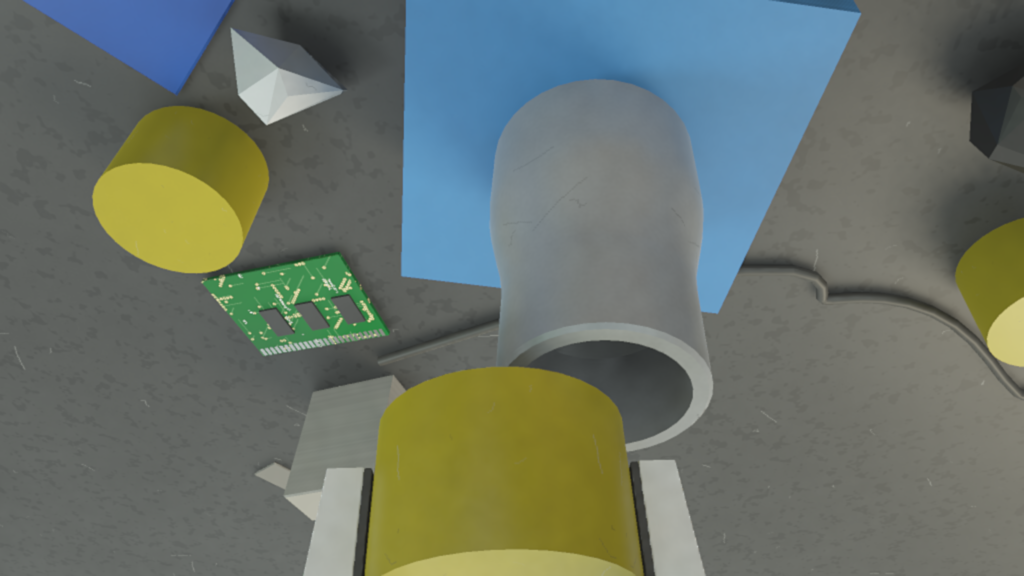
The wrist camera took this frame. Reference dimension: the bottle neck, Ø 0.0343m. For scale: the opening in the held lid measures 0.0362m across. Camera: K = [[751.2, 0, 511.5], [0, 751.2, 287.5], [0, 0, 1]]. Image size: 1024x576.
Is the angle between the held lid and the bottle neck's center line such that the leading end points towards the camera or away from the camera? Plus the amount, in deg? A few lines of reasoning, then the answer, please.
Leading end at x=501, y=432
20 mm back along its center line: x=503, y=556
If it were straight, that would be at x=492, y=552
The difference has a component of 4.5 px away from the camera
At about 3.08 px/mm, that's 4.5 / 3.08 = 1.5 mm
Its back end leans asin(1.5 / 20) = 4° that way, so its leading end points towards the camera
So: towards, 4°

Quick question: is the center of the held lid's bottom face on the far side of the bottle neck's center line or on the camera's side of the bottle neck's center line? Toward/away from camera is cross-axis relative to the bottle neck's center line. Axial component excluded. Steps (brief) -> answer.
Leading end at x=501, y=432, bottle neck at x=602, y=397
Gap along the axis ≈ 3.4 mm
Pushed straight on, it lands at x=502, y=415
Its miss has a component of 20.2 px away from the camera
Scale that way ≈ 3.61 px/mm
Offset = 20.2 / 3.61 = 5.6 mm
So: far side

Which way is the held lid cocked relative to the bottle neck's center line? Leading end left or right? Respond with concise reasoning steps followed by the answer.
Leading end at x=501, y=432
20 mm back along its center line: x=503, y=556
If it were straight, that would be at x=492, y=552
The difference has a component of 10.4 px right
At about 6.96 px/mm, that's 10.4 / 6.96 = 1.5 mm
Its back end leans asin(1.5 / 20) = 4° that way, so its leading end points left
So: left

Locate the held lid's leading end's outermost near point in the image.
x=495, y=365

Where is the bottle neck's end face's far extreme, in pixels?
x=596, y=453

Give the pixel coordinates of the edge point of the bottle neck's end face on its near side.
x=609, y=329

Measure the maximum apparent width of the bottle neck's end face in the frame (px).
210 px

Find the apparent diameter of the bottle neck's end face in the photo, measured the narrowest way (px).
123 px

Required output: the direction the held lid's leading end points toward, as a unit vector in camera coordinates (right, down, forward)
[-0.03, -0.77, 0.64]
